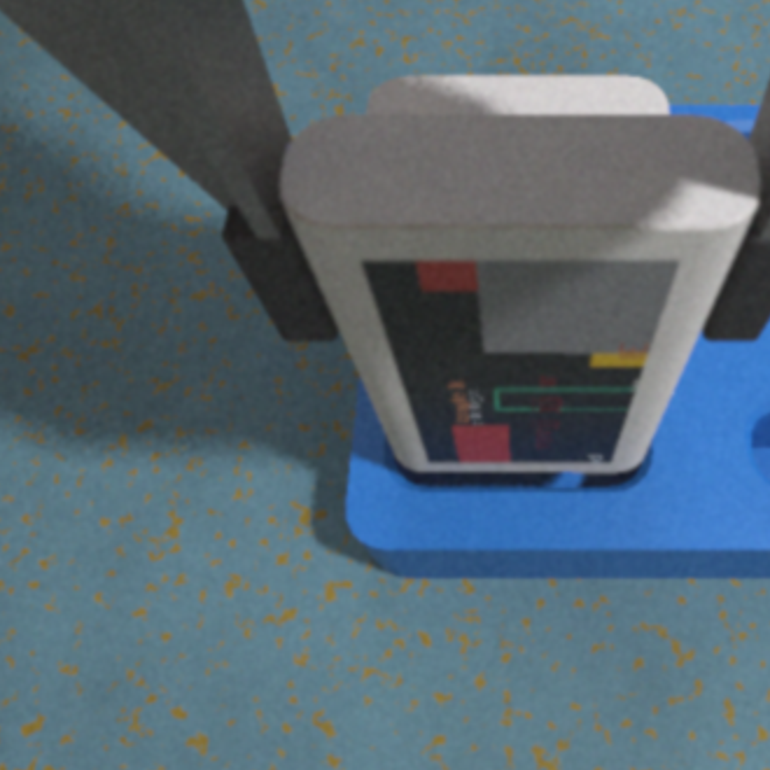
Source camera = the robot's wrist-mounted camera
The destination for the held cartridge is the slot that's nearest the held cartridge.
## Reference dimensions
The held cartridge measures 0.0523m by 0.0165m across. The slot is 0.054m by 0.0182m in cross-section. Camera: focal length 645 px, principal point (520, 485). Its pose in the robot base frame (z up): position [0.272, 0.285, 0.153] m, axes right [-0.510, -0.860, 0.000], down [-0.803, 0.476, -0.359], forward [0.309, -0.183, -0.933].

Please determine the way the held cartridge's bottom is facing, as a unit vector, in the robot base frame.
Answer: [0.00, 0.00, -1.00]
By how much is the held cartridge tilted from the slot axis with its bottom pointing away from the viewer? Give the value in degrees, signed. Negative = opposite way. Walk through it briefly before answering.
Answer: If it were straight, the held cartridge would be seen about 25° from end-on
It's seen about 25° from end-on
Its back end leans 25 - 25 = 0°
Answer: 0
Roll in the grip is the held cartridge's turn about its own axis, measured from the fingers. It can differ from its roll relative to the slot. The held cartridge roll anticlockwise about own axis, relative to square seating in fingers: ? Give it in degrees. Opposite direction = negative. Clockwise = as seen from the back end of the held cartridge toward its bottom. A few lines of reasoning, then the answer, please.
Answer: Across its bottom, its midline runs from (395, 435) to (644, 435)
Square in the fingers, that would run from (395, 435) to (644, 435)
So it's rolled about 0°
Answer: 0
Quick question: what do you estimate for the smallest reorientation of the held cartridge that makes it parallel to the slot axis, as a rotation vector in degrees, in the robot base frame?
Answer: [0, 0, 0]
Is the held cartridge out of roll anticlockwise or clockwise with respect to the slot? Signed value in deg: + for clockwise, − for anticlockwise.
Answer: 0
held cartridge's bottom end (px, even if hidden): (519, 435)
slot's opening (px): (518, 444)
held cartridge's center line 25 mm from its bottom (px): (520, 372)
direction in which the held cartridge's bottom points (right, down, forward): [0.00, 0.36, 0.93]
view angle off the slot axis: 25°
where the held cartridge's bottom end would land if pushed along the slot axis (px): (519, 447)
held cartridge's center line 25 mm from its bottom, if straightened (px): (519, 372)
